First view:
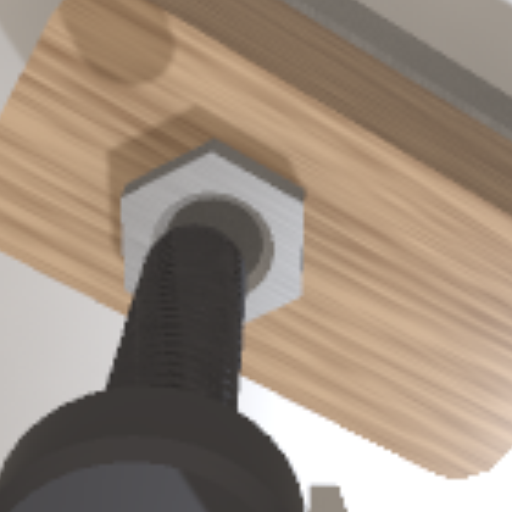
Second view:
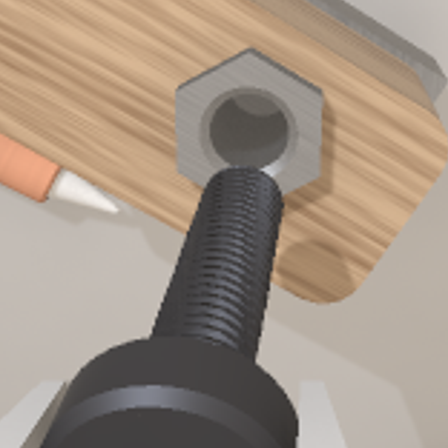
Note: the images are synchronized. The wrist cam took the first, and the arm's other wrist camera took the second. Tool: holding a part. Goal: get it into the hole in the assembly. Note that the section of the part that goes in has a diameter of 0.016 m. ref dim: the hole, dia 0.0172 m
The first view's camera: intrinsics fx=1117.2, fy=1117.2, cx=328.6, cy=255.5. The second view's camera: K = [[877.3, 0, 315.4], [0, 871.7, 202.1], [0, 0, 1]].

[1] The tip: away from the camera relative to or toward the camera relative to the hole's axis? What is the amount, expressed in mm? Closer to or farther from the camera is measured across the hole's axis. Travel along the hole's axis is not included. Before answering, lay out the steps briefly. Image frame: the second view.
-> The second view: tip at (243, 200), hole at (248, 135)
The first view: tip at (195, 271), hole at (212, 248)
Let g be the gap along the axis, d the offset away from the second view's camera, and s the offset to the right in the second view
s ≈ 1.9 mm
In the second view it looks 12.5 mm out along the axis: 0.3 g + 0.95 d - 0.02 s = 12.5
In the first view it looks 3.9 mm out along the axis: 0.45 g - 0.89 d - 0.01 s = 3.9
Solving: g = 21.4 mm, d = 6.4 mm
=> Away, 6.4 mm

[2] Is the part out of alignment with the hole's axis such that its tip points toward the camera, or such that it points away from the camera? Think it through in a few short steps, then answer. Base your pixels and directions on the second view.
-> Tip at (243, 200)
50 mm back along its center line: (201, 356)
If it were straight, that would be at (215, 327)
The difference has a component of 32.3 px away from the camera
At about 6.14 px/mm, that's 32.3 / 6.14 = 5.3 mm
Its back end leans asin(5.3 / 50) = 6° that way, so its tip points toward the camera
=> Toward

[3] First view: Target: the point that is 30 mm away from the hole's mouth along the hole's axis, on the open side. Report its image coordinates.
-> (194, 337)

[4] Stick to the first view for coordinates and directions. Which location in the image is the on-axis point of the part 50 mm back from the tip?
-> (165, 437)

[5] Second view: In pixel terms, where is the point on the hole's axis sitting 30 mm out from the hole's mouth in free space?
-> (236, 182)

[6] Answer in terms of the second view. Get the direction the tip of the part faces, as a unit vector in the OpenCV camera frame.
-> [0.04, -0.45, 0.89]

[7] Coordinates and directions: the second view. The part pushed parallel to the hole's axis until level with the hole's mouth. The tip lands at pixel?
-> (251, 164)

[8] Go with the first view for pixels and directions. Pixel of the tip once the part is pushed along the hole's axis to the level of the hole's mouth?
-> (208, 213)

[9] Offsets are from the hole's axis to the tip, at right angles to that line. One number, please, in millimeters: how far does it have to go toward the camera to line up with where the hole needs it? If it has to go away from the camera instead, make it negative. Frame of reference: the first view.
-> -6.4 mm
